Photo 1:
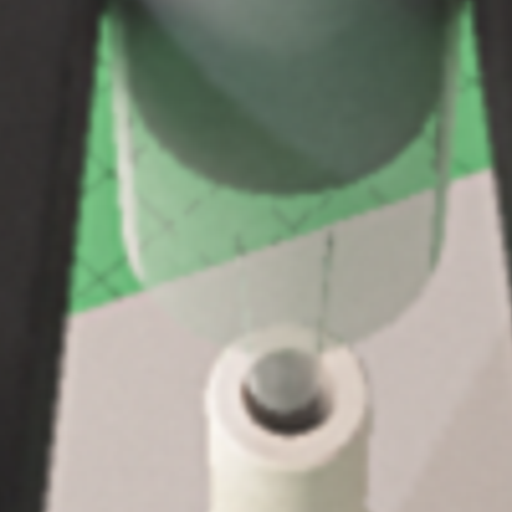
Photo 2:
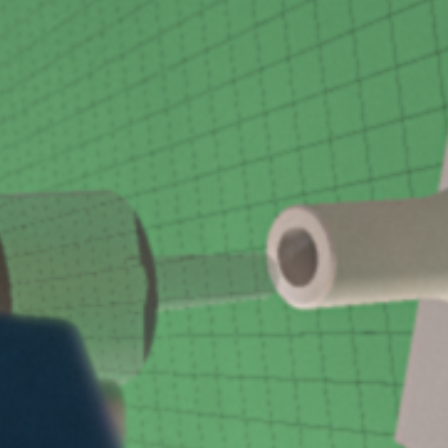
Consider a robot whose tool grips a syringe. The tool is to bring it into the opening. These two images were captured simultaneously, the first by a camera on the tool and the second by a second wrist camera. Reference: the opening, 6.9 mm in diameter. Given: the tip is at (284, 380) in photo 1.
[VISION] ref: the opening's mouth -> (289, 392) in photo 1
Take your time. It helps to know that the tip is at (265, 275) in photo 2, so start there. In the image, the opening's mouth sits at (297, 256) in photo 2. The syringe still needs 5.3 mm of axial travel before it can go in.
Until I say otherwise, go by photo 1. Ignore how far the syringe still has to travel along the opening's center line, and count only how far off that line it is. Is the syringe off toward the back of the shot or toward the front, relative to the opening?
Toward the front
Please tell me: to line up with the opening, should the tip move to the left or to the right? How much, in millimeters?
0.4 mm right
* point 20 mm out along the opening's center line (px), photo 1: (288, 225)
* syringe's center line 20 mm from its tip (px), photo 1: (284, 205)
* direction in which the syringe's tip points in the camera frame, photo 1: [-0.01, 0.75, 0.66]
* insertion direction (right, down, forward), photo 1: [0.00, 0.75, 0.66]
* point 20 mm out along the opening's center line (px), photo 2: (135, 268)
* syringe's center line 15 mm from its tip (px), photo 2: (141, 284)
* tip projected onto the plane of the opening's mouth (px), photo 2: (307, 272)
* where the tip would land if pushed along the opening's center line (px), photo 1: (284, 421)
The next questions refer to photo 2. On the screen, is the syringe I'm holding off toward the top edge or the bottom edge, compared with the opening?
bottom
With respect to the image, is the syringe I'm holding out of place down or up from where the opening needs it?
down
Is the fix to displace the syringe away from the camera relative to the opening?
Yes
